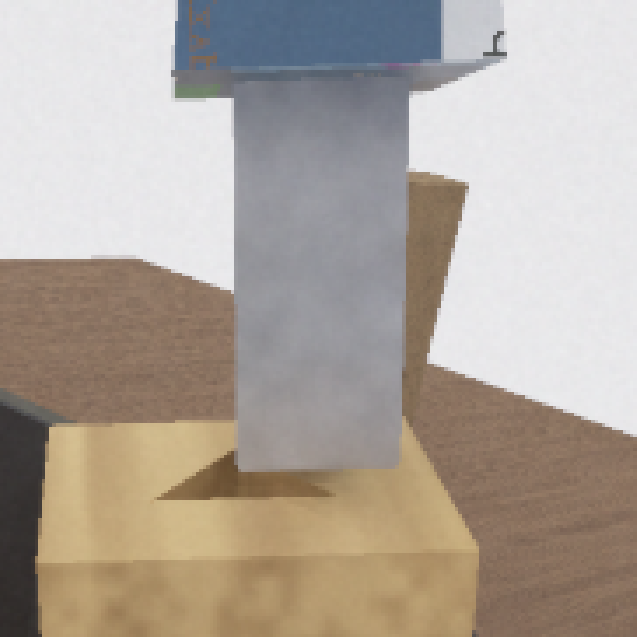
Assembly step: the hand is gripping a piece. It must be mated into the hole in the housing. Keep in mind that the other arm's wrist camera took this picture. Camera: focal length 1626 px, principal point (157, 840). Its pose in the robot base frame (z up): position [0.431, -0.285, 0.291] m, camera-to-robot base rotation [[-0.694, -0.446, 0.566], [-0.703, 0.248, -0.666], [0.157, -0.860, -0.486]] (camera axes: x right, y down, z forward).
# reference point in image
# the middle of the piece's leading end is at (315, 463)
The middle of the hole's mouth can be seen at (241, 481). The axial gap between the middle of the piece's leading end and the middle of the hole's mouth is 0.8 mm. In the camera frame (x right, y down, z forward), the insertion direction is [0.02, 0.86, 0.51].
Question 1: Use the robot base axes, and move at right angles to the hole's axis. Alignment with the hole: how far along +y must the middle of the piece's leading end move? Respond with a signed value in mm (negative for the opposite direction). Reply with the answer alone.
2.6
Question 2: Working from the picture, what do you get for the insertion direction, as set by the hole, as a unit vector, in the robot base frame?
[-0.11, -0.14, -0.98]
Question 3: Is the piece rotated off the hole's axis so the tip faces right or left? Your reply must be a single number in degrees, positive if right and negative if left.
1
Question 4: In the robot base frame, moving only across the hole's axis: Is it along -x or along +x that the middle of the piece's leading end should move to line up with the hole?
+x
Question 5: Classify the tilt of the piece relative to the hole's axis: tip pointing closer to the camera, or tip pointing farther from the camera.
closer
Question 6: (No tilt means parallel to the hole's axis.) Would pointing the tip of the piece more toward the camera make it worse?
Yes
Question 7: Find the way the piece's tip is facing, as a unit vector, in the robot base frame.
[-0.23, -0.03, -0.97]
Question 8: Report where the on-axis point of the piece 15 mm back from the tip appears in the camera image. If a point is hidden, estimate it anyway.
(317, 137)
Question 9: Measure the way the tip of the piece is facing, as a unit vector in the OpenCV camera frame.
[0.03, 0.93, 0.37]
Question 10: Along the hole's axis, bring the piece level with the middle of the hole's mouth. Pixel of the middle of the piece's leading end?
(314, 480)
